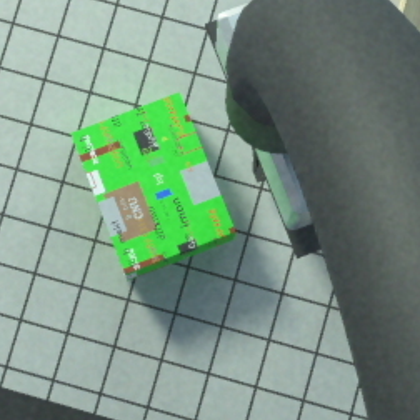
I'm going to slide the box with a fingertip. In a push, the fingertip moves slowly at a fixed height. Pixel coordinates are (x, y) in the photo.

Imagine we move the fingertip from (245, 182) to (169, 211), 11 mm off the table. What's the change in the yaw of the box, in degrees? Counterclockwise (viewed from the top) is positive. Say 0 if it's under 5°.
-20
